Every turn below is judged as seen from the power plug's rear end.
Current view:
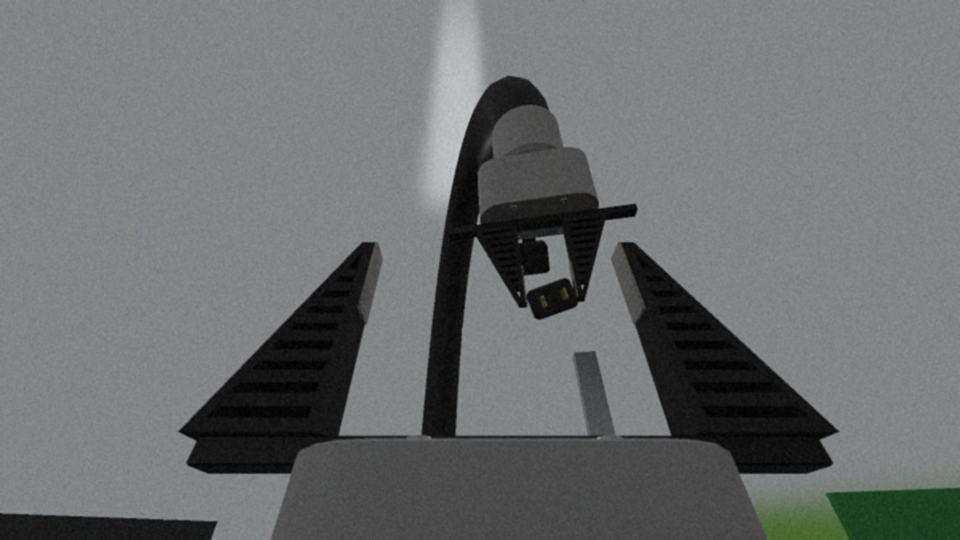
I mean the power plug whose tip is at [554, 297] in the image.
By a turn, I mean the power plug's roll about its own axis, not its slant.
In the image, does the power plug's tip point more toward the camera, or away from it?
Toward

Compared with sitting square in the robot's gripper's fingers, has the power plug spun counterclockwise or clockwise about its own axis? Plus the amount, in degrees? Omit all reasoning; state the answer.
14° clockwise
